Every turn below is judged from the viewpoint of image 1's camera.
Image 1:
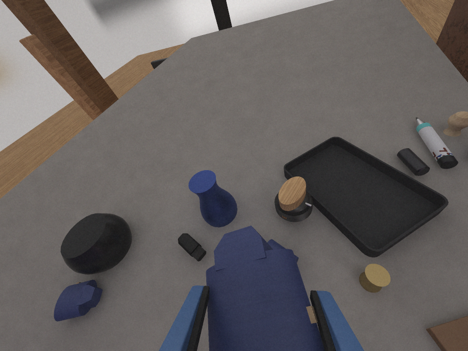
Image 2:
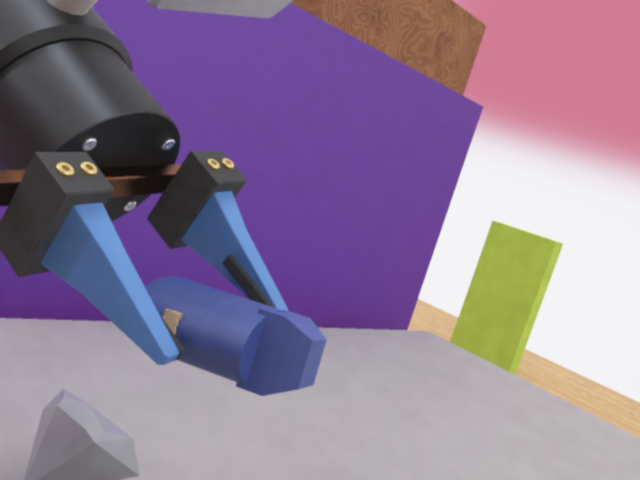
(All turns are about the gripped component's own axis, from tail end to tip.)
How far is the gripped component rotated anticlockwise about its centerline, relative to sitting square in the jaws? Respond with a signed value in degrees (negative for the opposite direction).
18
